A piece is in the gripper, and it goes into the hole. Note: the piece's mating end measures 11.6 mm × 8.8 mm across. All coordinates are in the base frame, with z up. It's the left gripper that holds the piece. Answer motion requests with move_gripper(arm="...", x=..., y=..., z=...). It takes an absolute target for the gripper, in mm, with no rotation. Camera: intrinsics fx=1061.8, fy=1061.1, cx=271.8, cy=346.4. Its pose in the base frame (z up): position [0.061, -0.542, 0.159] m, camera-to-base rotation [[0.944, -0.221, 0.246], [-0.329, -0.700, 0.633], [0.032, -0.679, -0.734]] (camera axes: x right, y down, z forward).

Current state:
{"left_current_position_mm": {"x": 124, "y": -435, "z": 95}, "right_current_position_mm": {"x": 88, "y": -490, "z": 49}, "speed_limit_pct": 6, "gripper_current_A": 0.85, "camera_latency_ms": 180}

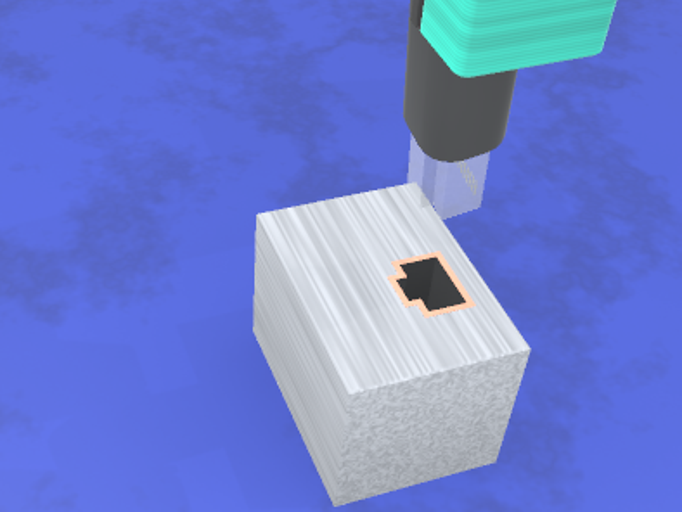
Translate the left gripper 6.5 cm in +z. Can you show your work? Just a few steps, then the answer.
Now at {"x": 124, "y": -435, "z": 95}
Move by {"x": 0, "y": 0, "z": 65}
x: 124 + 0 = 124
y: -435 + 0 = -435
z: 95 + 65 = 160
Answer: move_gripper(arm="left", x=124, y=-435, z=160)
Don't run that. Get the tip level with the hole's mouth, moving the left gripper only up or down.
move_gripper(arm="left", x=124, y=-435, z=73)
